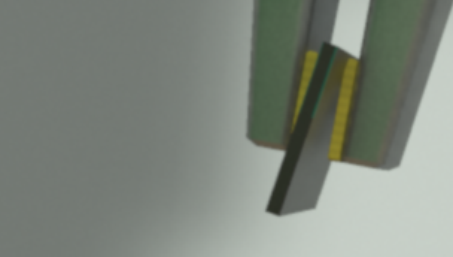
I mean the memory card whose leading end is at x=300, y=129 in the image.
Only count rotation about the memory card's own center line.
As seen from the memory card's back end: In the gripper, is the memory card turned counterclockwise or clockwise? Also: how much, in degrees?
counterclockwise, 9 deg
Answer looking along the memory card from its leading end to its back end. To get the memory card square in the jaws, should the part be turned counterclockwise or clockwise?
counterclockwise
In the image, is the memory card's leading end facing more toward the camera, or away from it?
toward
